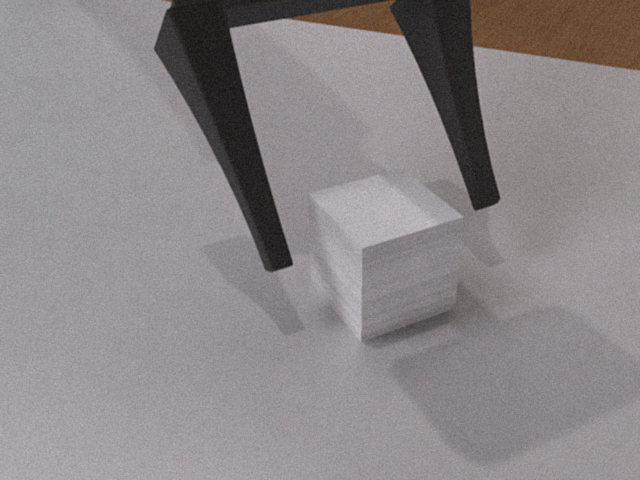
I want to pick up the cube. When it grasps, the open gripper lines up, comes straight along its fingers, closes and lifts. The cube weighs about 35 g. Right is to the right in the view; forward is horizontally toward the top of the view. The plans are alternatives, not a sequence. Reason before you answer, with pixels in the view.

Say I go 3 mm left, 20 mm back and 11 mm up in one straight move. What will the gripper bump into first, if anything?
Path of the gripper's tip: (389, 236) to (386, 243)
Height above the table: 21 mm to 32 mm
Nothing is in the way.
Answer: Nothing

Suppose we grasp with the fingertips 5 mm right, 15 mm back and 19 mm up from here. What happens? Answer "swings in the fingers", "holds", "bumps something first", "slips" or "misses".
Open fingertips: (303, 242) and (509, 182)
Their height above the table: 40 mm
Way in: clear.
Between the pads: nothing. They close 4 mm short of it.
Answer: misses

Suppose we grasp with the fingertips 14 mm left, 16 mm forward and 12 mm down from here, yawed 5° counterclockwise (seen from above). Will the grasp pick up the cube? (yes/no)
Open fingertips: (255, 273) and (425, 212)
Their height above the table: 9 mm
Way in: clear.
Between the pads: nothing. They close 1 mm to the side of it.
Answer: no

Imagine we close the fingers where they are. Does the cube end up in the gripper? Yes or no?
Open fingertips: (290, 266) and (479, 209)
Their height above the table: 21 mm
Way in: clear.
The fingers overlap it by 20 mm from their tips.
Width at the pads: 34 mm
Once gripped, the pads press on it head-on.
Weight: about 35 g
Center of mass: (382, 251)
The pads can hold that.
Answer: Yes

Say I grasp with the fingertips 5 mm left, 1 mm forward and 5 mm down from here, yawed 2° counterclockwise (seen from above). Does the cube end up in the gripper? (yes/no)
Open fingertips: (276, 279) and (459, 219)
Their height above the table: 15 mm
Way in: clear.
The fingers overlap it by 22 mm from their tips.
Width at the pads: 33 mm
Once gripped, the pads press on it head-on.
Weight: about 35 g
Center of mass: (382, 251)
The pads can hold that.
Answer: yes
